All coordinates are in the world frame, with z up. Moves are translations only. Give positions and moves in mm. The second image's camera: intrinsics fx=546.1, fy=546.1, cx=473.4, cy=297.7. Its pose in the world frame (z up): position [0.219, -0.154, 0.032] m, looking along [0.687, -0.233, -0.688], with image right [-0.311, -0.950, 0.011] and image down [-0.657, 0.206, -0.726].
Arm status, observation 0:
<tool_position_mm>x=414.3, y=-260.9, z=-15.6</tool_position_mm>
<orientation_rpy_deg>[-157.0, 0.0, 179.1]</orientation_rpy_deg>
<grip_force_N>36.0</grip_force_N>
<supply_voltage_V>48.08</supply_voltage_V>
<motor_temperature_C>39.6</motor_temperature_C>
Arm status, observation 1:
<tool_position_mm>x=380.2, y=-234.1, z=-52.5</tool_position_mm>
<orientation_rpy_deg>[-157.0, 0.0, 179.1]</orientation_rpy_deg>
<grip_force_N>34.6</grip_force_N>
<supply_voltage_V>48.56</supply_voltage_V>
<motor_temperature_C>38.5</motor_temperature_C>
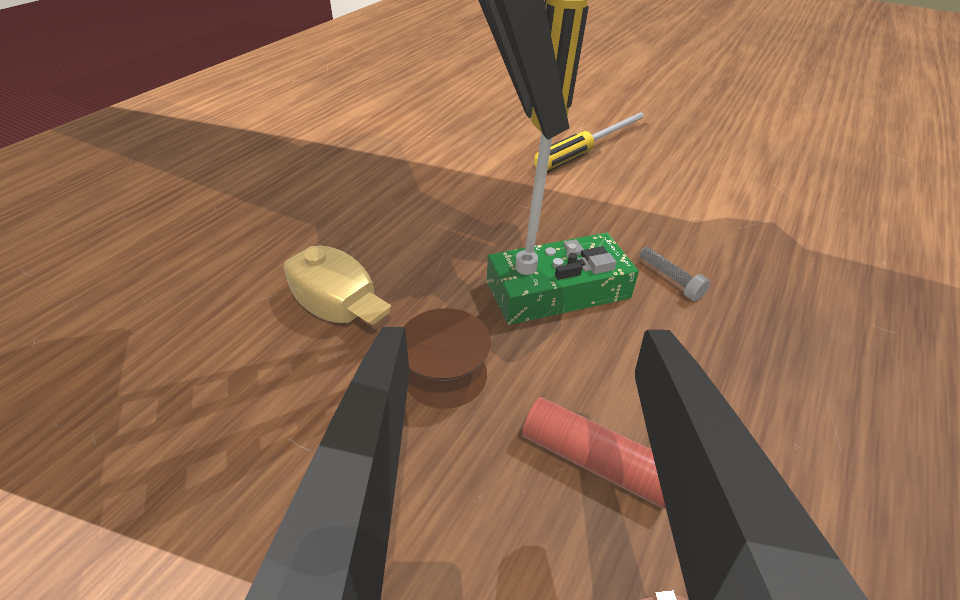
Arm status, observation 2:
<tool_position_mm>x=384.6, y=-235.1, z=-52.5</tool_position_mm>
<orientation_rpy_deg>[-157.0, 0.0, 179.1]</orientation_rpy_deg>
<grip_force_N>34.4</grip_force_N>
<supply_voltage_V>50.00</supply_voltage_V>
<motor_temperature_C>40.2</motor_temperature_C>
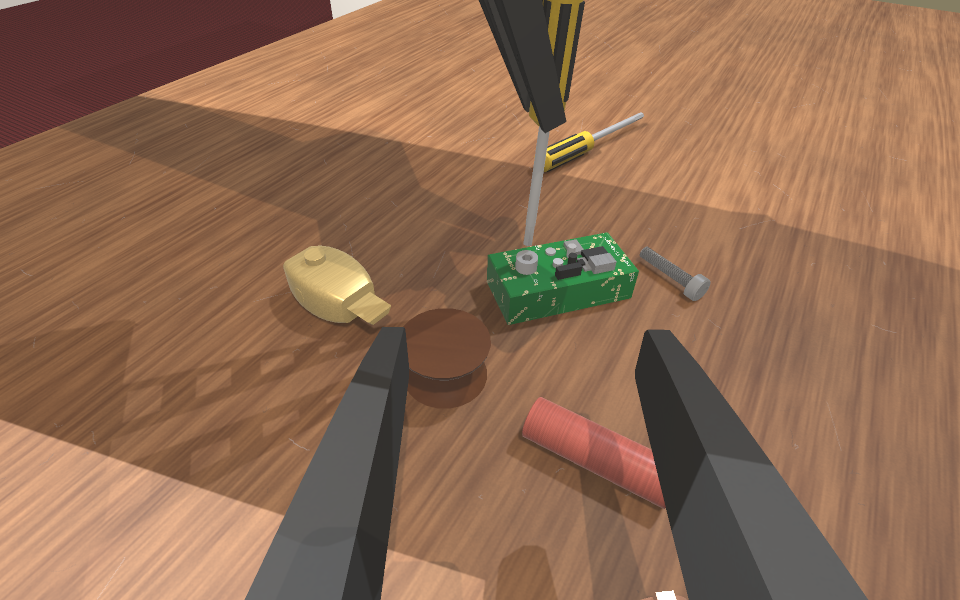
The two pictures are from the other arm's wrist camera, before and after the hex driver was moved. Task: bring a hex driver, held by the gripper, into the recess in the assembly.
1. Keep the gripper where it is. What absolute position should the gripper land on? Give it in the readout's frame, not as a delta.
x=384.6, y=-235.1, z=-52.5
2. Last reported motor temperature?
40.2 C
